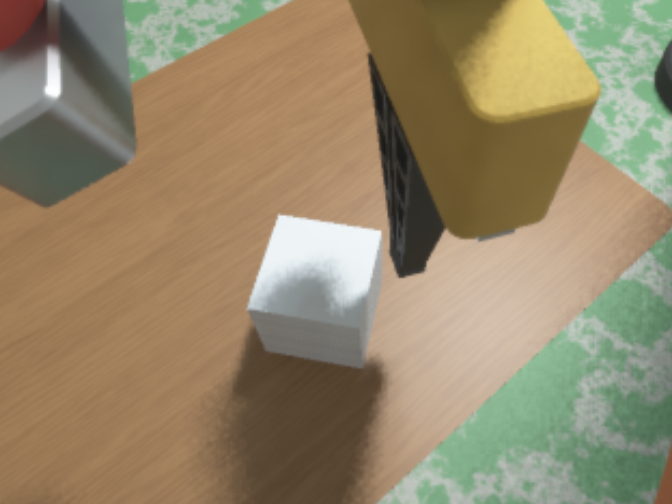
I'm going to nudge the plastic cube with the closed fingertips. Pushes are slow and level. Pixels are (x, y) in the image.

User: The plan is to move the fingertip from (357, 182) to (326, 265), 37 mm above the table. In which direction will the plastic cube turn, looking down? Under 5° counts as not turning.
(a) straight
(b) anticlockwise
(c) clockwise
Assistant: a
